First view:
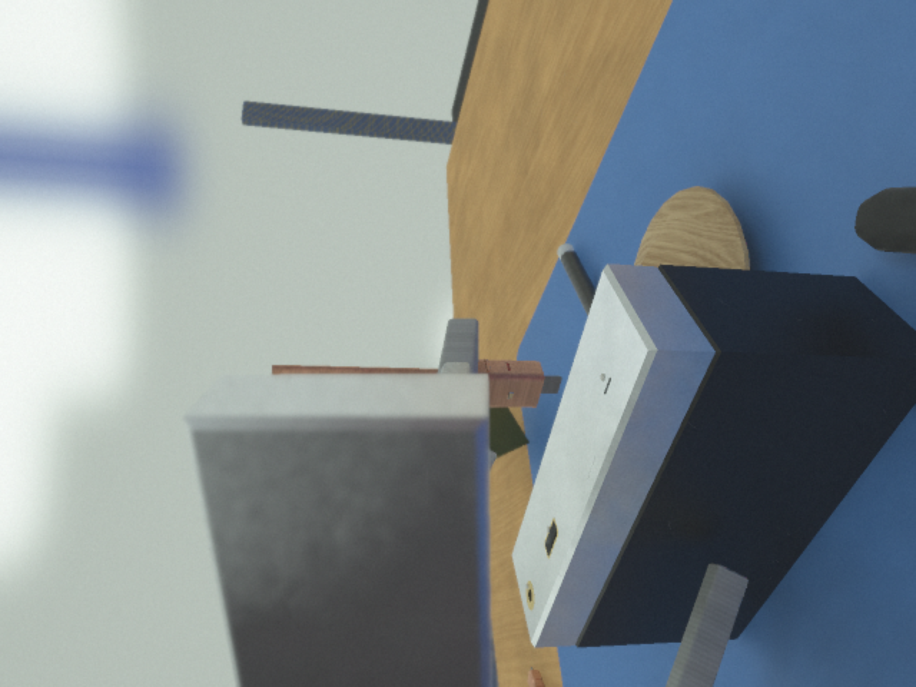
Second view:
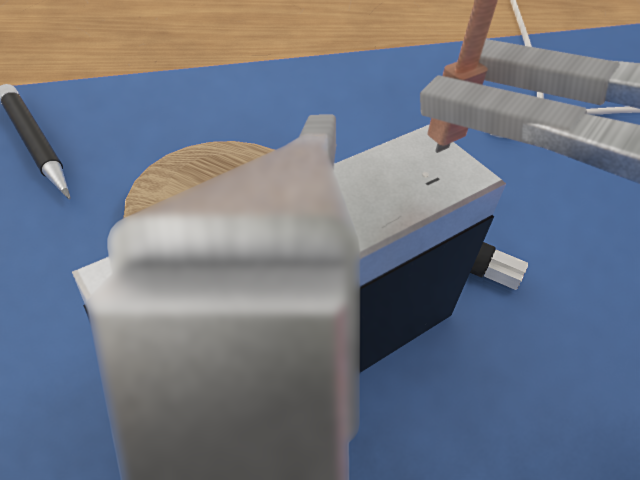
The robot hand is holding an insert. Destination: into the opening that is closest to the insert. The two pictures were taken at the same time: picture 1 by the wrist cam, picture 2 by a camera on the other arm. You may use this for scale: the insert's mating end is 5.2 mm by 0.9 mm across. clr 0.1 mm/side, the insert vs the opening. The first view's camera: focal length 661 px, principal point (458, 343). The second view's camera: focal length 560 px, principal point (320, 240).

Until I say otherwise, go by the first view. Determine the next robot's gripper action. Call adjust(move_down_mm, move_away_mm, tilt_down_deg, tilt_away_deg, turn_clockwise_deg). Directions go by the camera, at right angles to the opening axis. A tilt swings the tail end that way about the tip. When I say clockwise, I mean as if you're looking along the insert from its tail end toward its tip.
adjust(0.0, 0.0, 0, 0, 0)
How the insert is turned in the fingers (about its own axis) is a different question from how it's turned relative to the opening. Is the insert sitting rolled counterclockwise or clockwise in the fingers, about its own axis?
clockwise
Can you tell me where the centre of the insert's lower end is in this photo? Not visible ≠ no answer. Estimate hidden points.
(559, 384)
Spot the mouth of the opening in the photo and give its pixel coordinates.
(607, 386)
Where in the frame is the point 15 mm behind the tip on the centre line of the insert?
(500, 383)
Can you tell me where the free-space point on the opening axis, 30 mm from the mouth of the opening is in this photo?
(490, 383)
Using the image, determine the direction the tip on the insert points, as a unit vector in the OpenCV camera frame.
[0.98, 0.03, 0.19]
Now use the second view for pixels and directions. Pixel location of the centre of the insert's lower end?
(442, 149)
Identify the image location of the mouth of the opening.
(432, 181)
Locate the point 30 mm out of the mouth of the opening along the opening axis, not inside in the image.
(457, 98)
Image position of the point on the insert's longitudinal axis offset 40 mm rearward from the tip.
(480, 19)
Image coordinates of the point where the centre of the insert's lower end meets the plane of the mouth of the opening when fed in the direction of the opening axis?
(432, 181)
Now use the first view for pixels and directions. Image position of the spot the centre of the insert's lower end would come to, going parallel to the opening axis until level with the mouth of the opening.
(607, 386)
